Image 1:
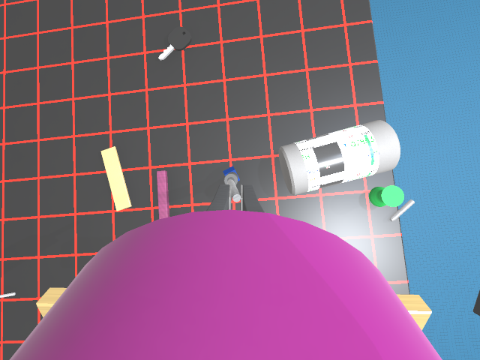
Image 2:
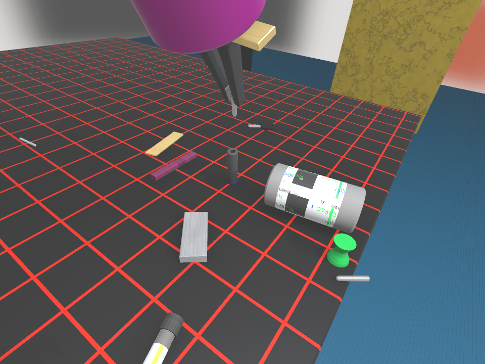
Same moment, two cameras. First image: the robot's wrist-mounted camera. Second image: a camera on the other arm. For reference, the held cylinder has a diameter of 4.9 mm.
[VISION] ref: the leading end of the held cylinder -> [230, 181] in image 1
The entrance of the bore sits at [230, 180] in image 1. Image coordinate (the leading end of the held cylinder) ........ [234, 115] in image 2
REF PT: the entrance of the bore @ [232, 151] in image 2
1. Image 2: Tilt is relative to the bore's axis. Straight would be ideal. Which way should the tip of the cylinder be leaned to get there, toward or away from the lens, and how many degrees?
Toward the lens, 18°

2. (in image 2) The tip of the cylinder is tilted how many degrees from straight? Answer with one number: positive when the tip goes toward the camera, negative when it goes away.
-18°

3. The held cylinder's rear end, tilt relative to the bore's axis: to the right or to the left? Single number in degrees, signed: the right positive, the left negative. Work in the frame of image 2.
-3

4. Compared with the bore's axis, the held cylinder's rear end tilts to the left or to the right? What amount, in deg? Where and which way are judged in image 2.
Left, 3°

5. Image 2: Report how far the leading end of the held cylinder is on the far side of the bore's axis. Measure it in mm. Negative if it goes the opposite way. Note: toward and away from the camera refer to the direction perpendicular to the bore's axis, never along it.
1.0

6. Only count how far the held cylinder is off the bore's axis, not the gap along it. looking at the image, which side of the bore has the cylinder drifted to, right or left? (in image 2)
right

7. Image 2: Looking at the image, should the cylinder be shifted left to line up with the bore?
Yes
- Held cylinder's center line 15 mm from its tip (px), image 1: [233, 189]
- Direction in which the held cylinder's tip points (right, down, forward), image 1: [-0.16, -0.33, 0.93]
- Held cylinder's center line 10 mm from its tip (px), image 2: [234, 109]
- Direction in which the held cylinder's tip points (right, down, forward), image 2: [0.02, 0.43, 0.90]
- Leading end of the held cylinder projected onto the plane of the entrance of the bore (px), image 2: [234, 150]
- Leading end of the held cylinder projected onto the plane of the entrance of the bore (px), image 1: [232, 177]
